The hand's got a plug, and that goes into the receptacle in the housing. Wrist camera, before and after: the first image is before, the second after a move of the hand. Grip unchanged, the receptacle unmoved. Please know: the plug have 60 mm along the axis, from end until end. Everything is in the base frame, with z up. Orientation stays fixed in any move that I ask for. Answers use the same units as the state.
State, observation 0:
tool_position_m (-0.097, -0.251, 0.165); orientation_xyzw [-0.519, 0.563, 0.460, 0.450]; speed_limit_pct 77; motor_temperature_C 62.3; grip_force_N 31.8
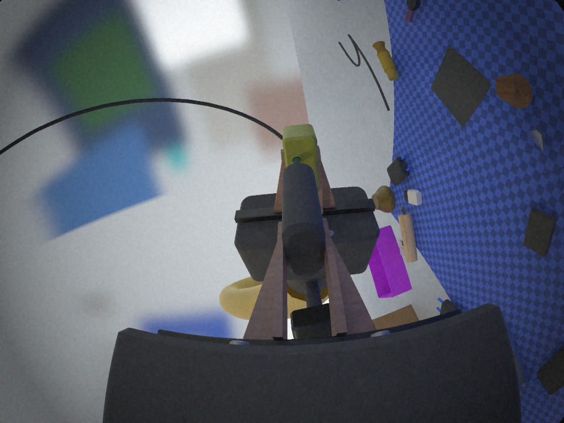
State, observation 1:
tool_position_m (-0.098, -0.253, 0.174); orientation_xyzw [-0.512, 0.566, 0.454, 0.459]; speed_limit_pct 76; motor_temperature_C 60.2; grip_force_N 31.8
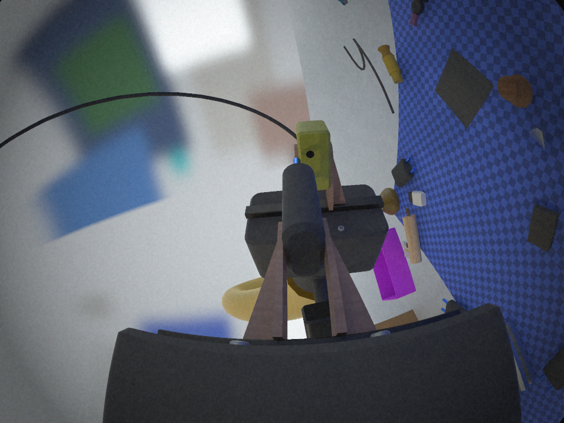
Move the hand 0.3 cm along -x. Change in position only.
(-0.003, 0.000, 0.000)
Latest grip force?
31.8 N
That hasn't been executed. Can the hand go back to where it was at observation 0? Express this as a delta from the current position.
(0.001, 0.002, -0.009)
